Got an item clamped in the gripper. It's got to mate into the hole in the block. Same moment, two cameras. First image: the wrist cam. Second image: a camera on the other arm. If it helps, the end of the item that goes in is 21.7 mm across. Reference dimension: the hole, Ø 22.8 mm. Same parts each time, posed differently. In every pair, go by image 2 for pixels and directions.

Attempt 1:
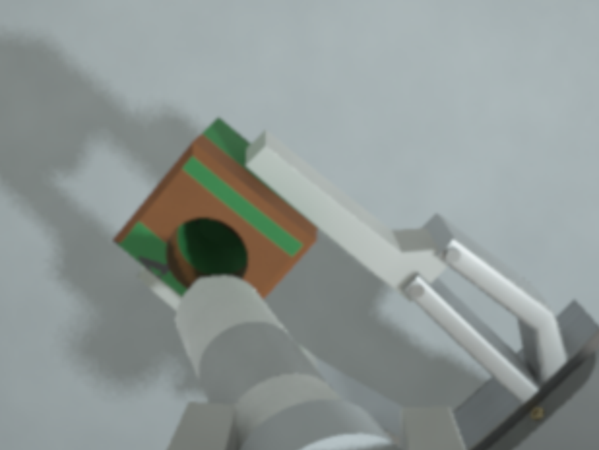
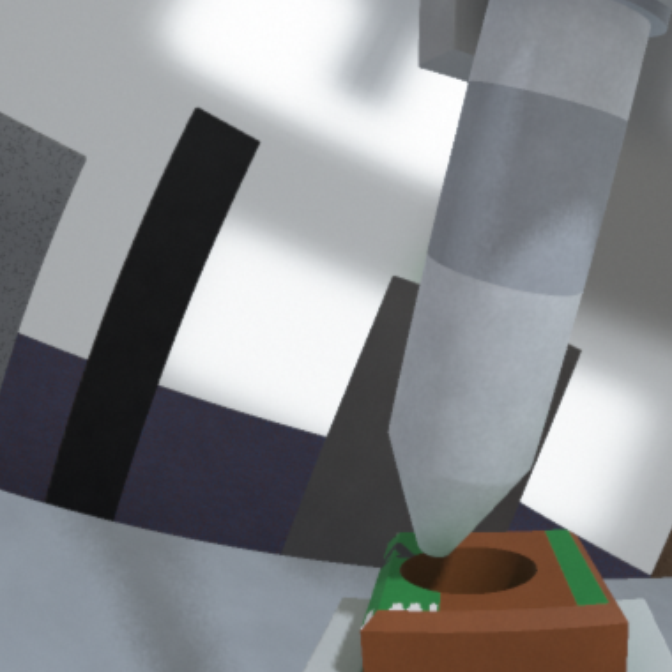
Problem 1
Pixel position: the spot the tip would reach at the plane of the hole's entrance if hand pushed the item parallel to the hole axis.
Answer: (435, 577)

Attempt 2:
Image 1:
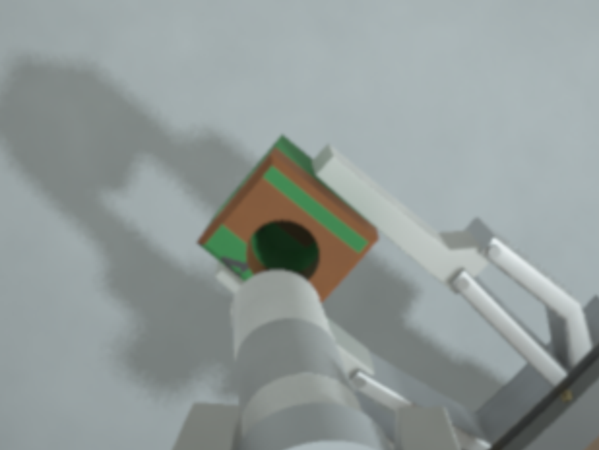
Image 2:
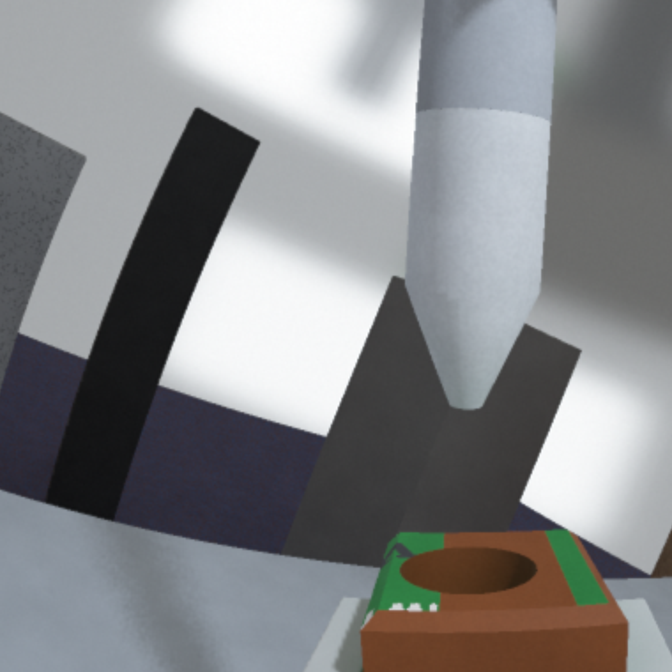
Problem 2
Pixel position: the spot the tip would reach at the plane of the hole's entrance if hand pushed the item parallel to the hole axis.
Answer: (468, 563)
